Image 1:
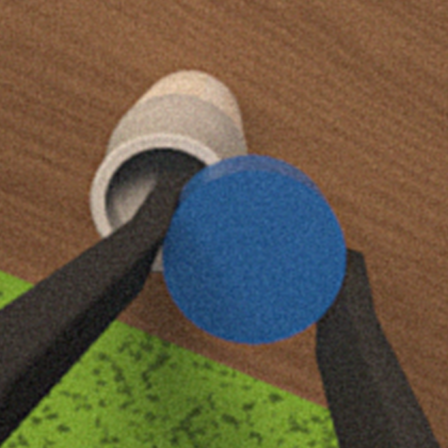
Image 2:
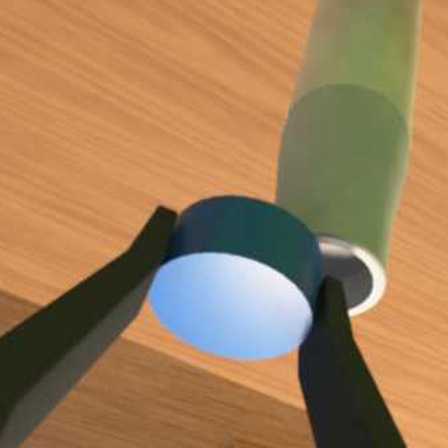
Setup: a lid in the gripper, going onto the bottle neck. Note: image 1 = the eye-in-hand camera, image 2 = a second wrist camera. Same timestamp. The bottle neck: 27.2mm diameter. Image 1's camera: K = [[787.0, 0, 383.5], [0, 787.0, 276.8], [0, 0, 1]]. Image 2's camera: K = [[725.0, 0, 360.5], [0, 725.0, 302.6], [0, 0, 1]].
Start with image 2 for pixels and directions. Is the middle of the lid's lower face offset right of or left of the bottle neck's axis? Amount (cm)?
left, 1.68 cm
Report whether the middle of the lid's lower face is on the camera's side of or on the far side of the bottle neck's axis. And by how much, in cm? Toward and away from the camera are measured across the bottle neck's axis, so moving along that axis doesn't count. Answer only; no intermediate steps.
camera's side, 0.34 cm
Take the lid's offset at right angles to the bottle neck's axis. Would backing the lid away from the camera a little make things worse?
No
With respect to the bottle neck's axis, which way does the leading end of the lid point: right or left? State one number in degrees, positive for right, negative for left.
0
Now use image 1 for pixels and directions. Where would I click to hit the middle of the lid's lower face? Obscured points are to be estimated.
x=252, y=236
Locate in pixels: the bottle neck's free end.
x=166, y=206
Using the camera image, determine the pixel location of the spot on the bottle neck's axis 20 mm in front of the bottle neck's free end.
x=158, y=233
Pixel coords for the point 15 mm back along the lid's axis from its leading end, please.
x=255, y=258
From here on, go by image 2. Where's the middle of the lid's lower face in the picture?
x=247, y=252
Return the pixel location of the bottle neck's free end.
x=322, y=279
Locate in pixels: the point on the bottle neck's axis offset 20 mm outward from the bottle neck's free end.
x=309, y=354
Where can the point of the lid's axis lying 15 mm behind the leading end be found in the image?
x=231, y=307
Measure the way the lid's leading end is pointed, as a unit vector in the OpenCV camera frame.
[0.10, -0.76, 0.65]
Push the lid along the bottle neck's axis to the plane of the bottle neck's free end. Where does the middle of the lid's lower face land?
x=247, y=251
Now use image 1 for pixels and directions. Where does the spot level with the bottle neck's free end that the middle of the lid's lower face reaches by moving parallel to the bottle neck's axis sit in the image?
x=252, y=236
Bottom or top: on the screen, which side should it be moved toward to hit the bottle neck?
top
